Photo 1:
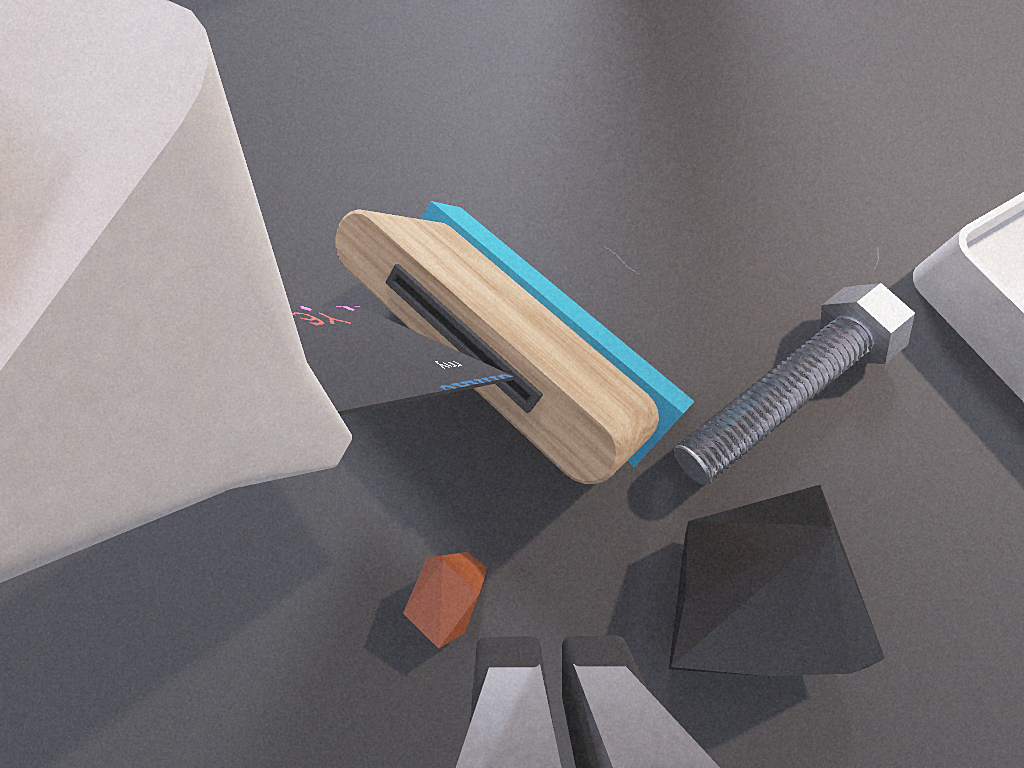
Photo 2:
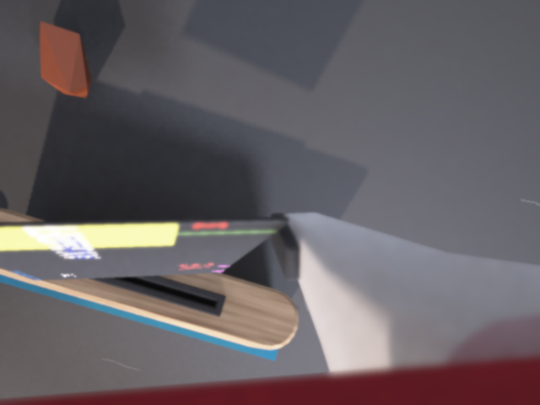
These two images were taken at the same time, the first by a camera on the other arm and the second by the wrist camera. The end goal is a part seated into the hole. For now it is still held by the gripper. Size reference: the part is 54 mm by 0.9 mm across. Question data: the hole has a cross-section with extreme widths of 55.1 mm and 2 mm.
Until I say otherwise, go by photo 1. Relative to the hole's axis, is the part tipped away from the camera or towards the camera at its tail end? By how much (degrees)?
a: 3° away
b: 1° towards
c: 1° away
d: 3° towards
a

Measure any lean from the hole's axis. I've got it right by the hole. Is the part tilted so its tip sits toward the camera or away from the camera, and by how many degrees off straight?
Tip toward the camera, 3°

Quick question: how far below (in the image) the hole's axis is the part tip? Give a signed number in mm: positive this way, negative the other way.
0.1

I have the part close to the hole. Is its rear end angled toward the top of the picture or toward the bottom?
Top

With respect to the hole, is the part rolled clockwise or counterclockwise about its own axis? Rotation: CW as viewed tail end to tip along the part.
Counterclockwise

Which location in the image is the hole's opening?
(458, 335)

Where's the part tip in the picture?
(431, 340)

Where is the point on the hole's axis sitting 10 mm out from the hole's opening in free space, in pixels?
(439, 338)

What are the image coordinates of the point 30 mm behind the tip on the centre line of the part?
(349, 346)

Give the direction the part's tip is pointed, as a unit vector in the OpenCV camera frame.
[0.50, -0.11, 0.86]

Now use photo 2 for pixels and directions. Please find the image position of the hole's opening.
(135, 280)

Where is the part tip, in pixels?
(131, 275)

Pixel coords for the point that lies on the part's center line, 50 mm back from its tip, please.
(121, 254)

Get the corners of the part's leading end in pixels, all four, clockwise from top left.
(40, 277), (215, 270), (216, 273), (40, 280)

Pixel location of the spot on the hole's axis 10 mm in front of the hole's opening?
(131, 277)

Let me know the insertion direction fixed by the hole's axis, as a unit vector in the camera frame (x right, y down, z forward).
[-0.15, 0.26, 0.95]

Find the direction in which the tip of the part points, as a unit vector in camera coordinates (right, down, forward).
[-0.22, 0.23, 0.95]

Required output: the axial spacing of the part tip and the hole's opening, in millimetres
13.2 mm

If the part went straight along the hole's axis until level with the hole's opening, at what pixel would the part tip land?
(135, 279)

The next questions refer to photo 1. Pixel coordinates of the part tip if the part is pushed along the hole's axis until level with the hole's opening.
(457, 336)
